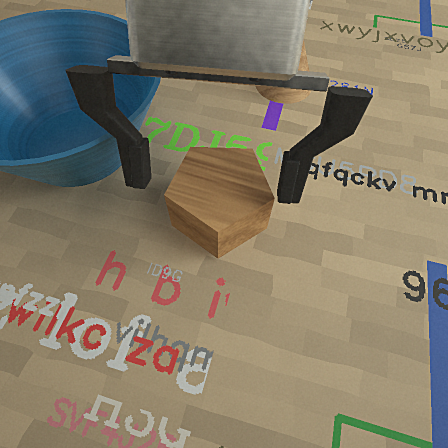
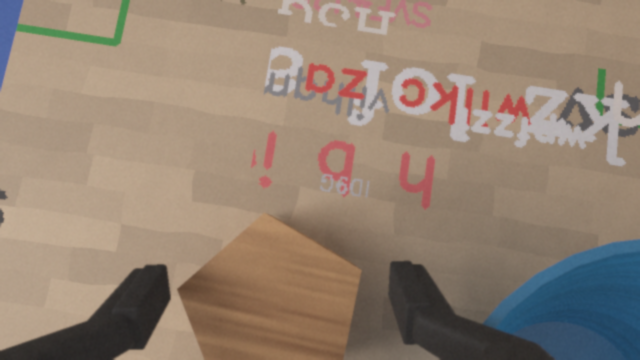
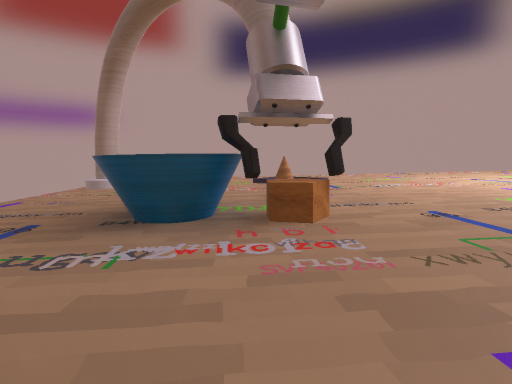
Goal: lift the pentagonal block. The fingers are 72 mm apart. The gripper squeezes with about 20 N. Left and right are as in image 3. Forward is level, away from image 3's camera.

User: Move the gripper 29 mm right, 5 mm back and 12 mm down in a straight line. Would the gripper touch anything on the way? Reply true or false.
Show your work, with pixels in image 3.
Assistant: Path of the gripper's tip: (296, 174) to (329, 187)
Height above the table: 42 mm to 30 mm
After 12 mm, a finger hits the pentagonal block at (268, 182).
Answer: true
